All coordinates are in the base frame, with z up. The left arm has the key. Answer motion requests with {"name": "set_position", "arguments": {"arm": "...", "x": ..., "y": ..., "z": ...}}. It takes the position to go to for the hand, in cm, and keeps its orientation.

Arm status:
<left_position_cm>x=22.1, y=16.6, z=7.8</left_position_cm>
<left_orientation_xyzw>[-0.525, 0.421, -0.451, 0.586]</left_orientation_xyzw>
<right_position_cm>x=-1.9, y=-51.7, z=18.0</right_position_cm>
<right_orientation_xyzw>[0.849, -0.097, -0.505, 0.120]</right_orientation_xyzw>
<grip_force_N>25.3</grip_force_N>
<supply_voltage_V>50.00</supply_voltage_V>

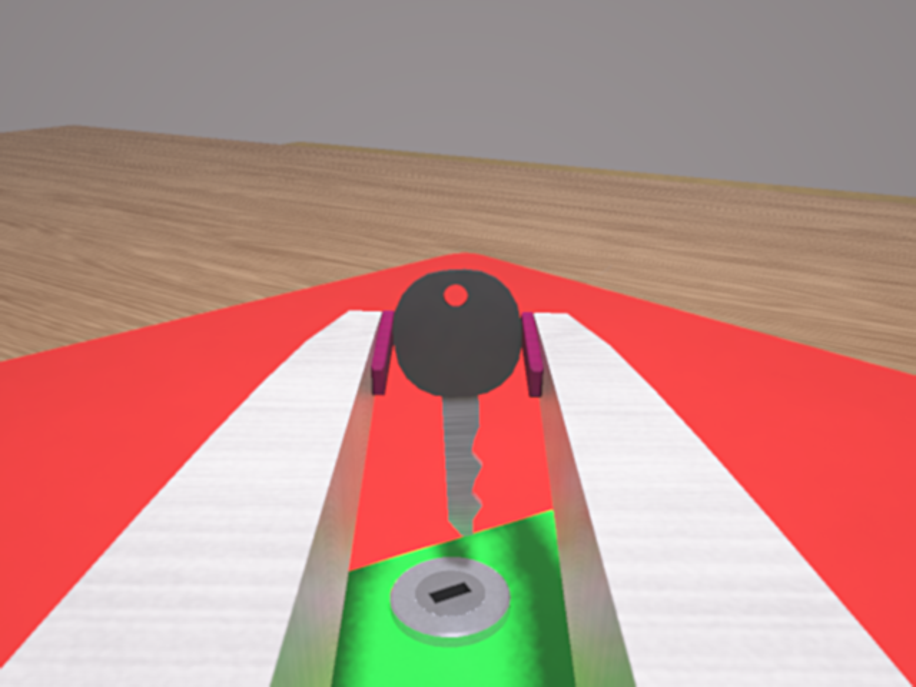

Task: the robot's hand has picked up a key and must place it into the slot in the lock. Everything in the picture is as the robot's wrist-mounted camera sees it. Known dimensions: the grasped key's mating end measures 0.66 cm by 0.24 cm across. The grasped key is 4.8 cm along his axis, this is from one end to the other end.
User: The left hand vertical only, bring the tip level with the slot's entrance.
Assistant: {"name": "set_position", "arguments": {"arm": "left", "x": 22.1, "y": 16.6, "z": 6.9}}
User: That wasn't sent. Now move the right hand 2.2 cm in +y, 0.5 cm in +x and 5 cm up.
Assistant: {"name": "set_position", "arguments": {"arm": "right", "x": -1.4, "y": -49.5, "z": 23.0}}
